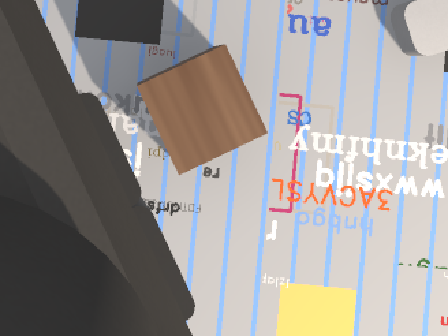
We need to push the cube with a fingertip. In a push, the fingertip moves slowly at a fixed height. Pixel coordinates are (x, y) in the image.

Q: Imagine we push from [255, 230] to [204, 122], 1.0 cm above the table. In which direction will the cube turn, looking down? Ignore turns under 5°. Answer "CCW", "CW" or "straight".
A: straight
